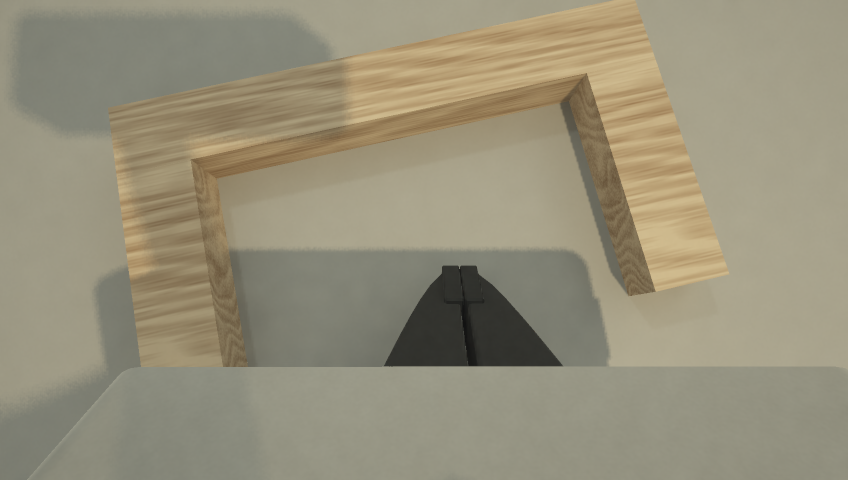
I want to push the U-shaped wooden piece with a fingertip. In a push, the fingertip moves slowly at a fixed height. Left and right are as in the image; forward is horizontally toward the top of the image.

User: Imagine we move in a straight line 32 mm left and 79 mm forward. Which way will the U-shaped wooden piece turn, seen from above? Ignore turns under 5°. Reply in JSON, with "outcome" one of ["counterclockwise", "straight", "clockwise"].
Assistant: {"outcome": "straight"}

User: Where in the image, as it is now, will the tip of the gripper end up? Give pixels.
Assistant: [355, 41]

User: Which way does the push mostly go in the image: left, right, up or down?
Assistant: up

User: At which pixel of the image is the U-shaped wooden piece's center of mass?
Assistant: [400, 155]
